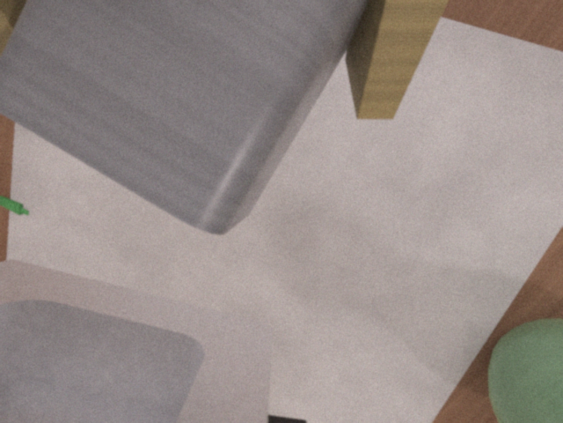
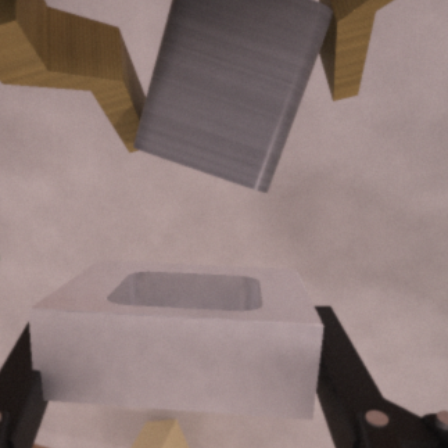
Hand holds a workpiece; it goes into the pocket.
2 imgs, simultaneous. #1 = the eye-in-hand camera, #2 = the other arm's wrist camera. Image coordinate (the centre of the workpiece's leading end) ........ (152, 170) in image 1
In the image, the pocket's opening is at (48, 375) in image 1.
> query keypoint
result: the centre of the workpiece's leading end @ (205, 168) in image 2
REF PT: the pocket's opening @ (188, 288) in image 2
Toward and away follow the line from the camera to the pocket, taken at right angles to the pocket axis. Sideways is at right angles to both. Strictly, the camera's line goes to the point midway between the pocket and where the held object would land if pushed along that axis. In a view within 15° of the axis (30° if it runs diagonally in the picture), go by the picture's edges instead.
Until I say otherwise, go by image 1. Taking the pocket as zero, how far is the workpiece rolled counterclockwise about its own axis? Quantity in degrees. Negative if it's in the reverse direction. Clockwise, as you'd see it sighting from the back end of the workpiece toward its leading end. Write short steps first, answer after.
Across its leading end, its midline runs from (63, 116) to (239, 222)
Matched to the pocket, that would run from (61, 116) to (240, 222)
So it's rolled about 2° clockwise
Answer: -2
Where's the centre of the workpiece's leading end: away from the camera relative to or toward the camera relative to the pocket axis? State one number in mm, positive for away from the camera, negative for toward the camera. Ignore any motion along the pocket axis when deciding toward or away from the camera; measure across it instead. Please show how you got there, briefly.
Image 1: leading end at (152, 170), pocket at (48, 375)
Image 2: leading end at (205, 168), pocket at (188, 288)
Let g be the gap along the axis, d the offset away from image 1's camera, and s the offset to the right in image 1
s ≈ 8.6 mm
In image 1 it looks 33.2 mm out along the axis: 0.82 g + 0.57 d - 0.05 s = 33.2
In image 2 it looks 34.9 mm out along the axis: 0.97 g + 0.23 d + 0.08 s = 34.9
Solving: g = 32.3 mm, d = 12.5 mm
Answer: 12.5
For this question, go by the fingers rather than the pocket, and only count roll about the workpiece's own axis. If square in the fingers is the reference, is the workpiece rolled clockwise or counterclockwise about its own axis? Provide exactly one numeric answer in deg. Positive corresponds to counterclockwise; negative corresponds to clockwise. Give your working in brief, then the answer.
Across its leading end, its midline runs from (63, 116) to (239, 222)
Square in the fingers, that would run from (60, 116) to (240, 221)
So it's rolled about 2° clockwise
Answer: -2
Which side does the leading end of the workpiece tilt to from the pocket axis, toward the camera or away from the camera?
Away
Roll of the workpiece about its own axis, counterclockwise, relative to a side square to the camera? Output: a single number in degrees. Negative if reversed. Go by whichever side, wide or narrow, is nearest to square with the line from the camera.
-22
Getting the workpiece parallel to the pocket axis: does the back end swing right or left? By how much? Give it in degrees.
Left, 14°
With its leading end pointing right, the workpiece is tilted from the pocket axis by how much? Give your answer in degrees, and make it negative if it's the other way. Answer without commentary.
-14
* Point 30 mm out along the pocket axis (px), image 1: (88, 177)
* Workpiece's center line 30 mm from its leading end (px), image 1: (232, 22)
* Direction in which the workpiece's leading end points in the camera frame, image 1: [-0.51, 0.85, 0.10]
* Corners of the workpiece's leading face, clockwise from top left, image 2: (128, 146), (156, 148), (266, 185), (267, 194)
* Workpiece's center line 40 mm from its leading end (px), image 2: (253, 17)
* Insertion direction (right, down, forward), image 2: [-0.03, 0.95, 0.32]
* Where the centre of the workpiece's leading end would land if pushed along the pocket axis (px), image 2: (201, 277)
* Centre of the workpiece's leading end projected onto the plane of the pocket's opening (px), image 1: (116, 331)
